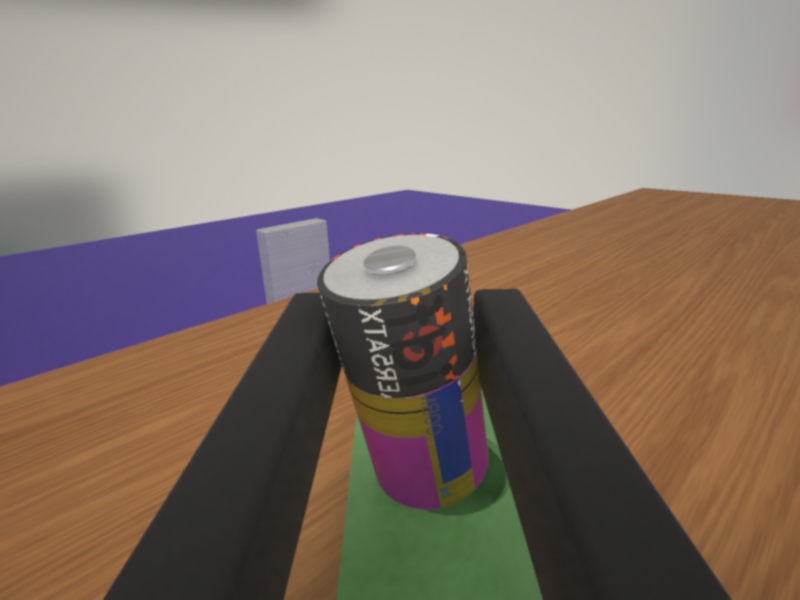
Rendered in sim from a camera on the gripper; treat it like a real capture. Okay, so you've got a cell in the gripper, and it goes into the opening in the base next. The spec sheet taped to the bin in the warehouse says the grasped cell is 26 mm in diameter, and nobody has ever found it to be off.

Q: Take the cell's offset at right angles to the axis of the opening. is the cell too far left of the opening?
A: yes
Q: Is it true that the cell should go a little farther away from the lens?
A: Yes
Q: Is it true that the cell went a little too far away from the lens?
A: No
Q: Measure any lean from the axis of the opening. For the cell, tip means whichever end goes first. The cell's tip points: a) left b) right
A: b
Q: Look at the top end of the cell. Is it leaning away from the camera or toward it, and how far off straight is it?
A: Toward the camera, 9 degrees
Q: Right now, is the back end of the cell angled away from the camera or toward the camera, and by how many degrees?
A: Toward the camera, 9 degrees
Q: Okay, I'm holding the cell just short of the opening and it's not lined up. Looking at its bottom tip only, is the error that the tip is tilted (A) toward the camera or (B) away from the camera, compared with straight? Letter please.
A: B
